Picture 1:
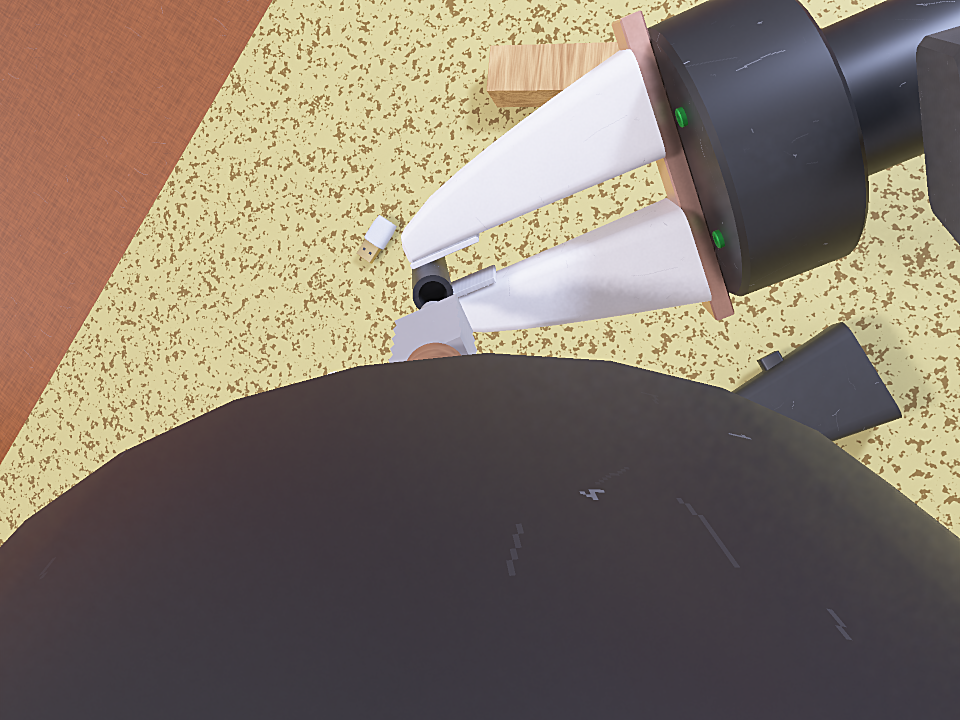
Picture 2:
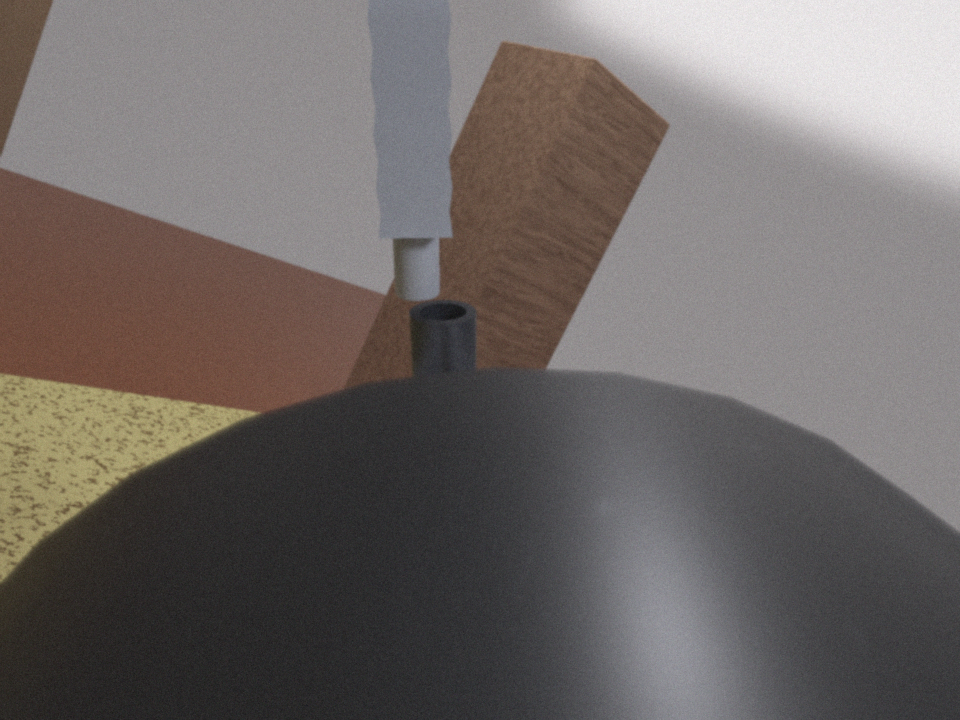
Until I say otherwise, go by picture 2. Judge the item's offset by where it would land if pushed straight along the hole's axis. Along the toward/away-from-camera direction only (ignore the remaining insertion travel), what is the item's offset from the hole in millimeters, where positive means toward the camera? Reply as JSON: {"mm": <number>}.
{"mm": -1.7}

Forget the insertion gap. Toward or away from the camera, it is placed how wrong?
Too far away from the camera

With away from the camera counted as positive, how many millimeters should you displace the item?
-1.7 mm

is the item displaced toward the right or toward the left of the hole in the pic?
toward the left

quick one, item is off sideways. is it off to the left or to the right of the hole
to the left
